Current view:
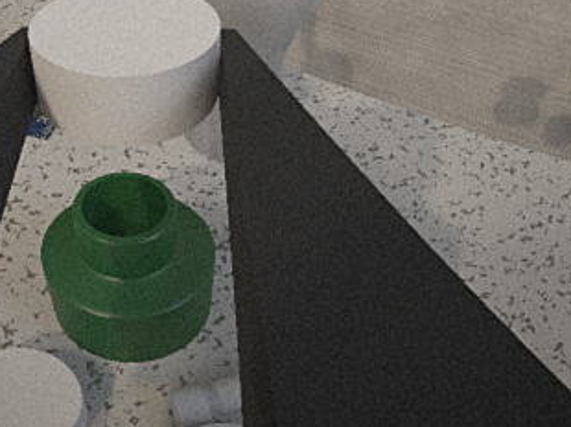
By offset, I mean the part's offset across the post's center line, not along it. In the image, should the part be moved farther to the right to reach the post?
No

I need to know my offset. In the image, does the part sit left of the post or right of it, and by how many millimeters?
Right of it, 2.6 mm

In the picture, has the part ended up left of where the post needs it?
No

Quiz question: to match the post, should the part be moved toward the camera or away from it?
Away from it

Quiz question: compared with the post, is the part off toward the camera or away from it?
Toward it

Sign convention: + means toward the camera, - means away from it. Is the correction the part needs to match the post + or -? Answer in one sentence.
The correction is -.
